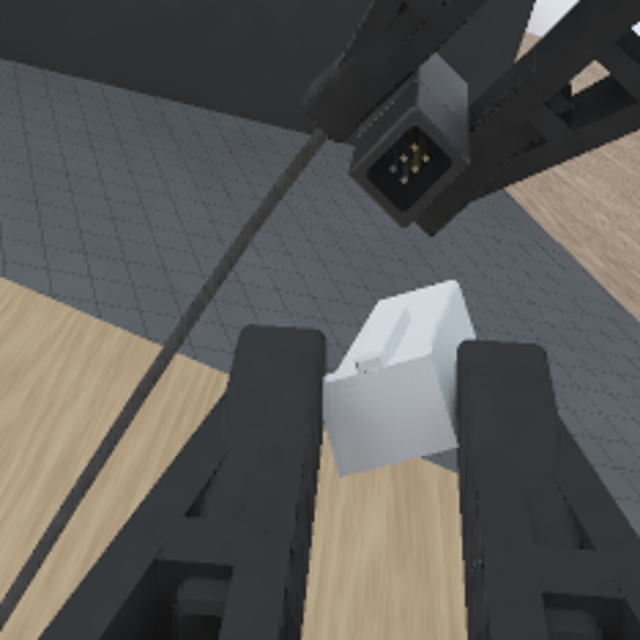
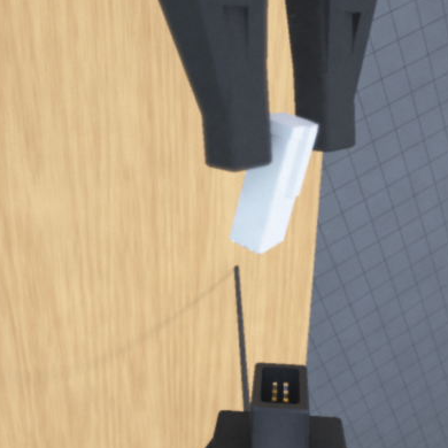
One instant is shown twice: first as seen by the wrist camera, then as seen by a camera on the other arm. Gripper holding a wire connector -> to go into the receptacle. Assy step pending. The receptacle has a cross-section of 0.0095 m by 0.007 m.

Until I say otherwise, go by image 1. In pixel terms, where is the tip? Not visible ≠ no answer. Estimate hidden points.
[426, 323]
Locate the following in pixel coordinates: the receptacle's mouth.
[409, 168]
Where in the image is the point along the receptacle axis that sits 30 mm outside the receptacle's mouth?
[396, 297]
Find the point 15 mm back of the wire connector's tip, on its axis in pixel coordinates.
[400, 381]
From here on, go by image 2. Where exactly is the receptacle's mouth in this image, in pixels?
[280, 384]
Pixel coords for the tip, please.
[256, 240]
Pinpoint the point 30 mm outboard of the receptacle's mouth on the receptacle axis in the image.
[284, 228]
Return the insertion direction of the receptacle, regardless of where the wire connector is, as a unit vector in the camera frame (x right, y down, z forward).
[-0.01, 0.98, 0.18]
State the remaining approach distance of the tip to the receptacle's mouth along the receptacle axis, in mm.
27.3 mm
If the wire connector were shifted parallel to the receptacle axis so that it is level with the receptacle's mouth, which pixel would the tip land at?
[254, 379]
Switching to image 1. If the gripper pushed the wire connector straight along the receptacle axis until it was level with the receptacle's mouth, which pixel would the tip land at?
[432, 200]
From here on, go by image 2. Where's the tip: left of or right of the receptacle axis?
Left
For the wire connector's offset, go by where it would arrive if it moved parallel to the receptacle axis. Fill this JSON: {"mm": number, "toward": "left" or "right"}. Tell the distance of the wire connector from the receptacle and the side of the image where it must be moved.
{"mm": 4.7, "toward": "right"}
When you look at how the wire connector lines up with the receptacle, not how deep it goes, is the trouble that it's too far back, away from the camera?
Yes
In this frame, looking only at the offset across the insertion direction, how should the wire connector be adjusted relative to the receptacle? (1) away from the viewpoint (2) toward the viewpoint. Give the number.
2
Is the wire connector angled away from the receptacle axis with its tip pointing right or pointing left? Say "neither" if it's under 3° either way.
Left
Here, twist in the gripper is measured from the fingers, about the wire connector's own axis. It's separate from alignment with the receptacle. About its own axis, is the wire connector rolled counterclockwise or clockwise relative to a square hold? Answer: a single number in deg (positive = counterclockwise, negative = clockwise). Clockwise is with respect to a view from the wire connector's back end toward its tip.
+20.6
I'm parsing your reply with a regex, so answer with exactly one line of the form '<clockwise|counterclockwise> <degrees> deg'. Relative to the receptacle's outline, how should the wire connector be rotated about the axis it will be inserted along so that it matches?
counterclockwise 26.2 deg
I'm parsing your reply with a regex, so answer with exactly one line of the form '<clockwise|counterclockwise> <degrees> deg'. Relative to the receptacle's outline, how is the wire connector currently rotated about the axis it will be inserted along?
clockwise 26.2 deg
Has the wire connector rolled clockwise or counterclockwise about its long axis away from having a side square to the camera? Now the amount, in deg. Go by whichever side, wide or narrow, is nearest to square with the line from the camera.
24.0° clockwise
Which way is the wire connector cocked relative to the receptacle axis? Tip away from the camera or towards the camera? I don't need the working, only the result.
Away
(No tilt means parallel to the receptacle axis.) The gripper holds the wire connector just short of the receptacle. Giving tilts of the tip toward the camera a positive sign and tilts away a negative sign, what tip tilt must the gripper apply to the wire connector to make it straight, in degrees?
+3.5°
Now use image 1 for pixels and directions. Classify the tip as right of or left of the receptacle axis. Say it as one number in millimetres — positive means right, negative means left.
+3.2
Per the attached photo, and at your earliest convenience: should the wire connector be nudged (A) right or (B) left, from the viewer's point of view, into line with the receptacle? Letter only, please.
B
